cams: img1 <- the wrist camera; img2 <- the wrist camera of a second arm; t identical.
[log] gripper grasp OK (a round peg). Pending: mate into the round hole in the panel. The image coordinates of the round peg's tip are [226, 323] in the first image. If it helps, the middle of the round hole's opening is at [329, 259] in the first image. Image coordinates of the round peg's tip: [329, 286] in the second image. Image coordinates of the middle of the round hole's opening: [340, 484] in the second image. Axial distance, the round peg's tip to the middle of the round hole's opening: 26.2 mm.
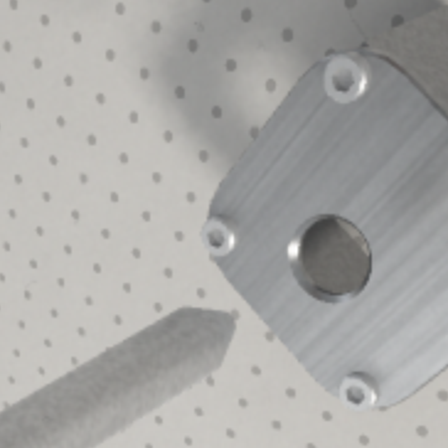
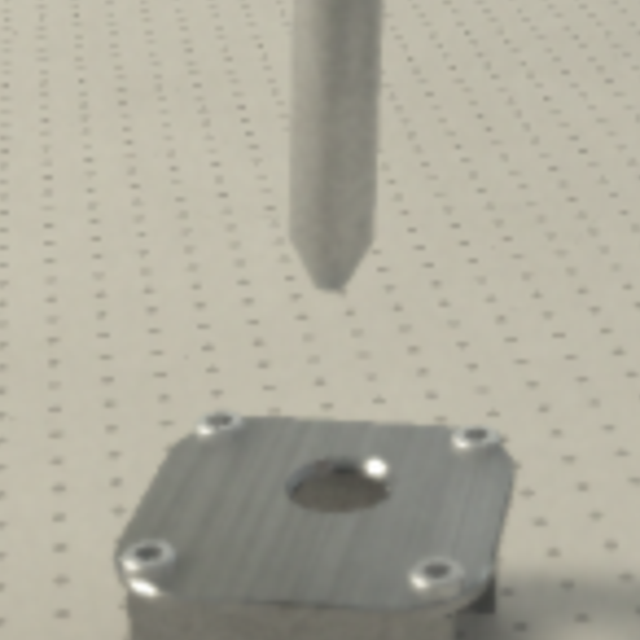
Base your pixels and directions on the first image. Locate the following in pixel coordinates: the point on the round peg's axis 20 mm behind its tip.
[117, 388]
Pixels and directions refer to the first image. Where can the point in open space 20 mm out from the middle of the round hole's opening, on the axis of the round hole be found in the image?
[252, 307]
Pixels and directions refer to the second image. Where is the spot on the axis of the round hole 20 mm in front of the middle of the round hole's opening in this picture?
[332, 334]
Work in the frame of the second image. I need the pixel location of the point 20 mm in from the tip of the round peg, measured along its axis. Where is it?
[335, 111]
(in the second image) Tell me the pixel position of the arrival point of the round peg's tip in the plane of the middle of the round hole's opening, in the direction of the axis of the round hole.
[341, 484]
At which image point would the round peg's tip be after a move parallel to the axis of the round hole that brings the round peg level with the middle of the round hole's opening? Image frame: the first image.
[329, 258]
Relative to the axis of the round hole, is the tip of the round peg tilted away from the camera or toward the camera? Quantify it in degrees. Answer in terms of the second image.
8° toward
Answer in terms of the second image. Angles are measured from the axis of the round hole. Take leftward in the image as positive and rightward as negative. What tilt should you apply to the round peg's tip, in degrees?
-5°
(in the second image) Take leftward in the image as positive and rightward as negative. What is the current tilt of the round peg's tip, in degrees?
5°
